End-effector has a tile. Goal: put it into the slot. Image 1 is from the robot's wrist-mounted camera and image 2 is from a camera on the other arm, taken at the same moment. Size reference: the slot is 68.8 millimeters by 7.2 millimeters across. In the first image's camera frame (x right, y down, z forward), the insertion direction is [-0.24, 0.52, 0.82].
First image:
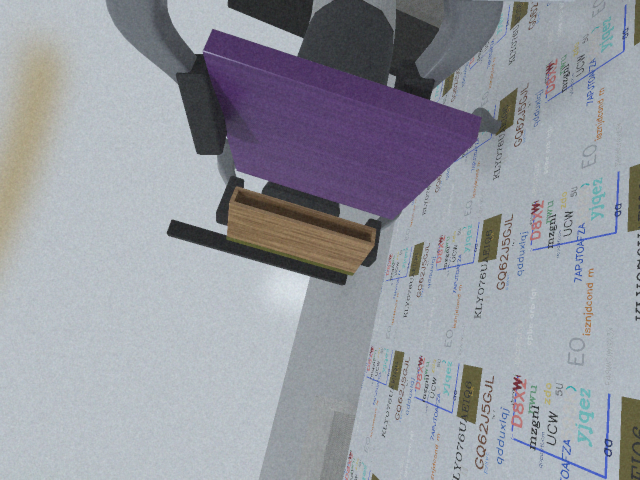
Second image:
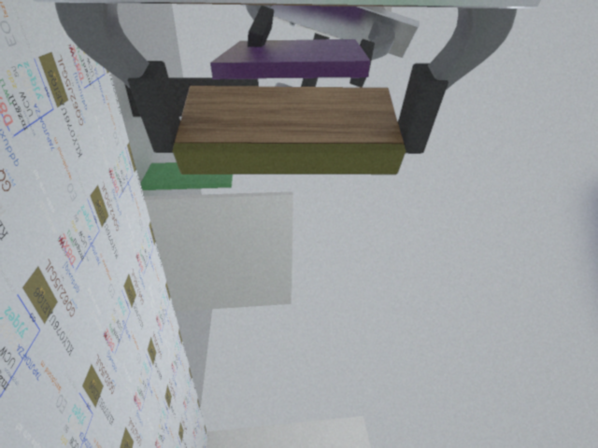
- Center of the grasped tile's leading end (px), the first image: (317, 188)
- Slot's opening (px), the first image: (305, 216)
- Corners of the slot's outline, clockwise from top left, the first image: (238, 190), (372, 230), (370, 242), (234, 201)
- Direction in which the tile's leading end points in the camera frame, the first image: [-0.10, 0.22, 0.97]
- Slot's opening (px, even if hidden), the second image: (289, 99)
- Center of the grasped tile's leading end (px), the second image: (289, 70)
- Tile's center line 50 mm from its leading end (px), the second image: (295, 51)
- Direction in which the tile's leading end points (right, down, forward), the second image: [-0.04, 0.56, -0.82]
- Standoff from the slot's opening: 26.8 mm
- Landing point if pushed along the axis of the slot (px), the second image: (289, 109)
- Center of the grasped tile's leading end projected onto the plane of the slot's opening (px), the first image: (303, 223)

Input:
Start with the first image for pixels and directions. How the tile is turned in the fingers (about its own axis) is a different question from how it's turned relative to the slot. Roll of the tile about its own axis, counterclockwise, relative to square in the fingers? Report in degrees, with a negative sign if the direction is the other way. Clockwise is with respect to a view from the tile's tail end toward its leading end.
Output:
-16.6

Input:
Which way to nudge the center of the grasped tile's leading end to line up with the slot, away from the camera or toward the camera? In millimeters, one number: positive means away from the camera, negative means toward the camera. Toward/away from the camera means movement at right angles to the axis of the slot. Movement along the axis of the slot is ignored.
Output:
4.4

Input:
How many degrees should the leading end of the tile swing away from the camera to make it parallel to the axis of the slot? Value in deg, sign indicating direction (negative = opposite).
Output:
-20.9

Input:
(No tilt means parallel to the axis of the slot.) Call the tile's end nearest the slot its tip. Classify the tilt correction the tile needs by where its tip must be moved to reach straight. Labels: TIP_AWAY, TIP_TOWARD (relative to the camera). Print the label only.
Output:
TIP_TOWARD

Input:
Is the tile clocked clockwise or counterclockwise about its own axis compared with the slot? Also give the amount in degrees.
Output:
Clockwise, 2.5°

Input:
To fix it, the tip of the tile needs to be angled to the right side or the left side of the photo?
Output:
It needs to be angled to the left side.

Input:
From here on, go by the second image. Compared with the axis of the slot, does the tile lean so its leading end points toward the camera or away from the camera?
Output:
Toward

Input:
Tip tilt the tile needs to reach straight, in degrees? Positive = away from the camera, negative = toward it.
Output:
+20.7°
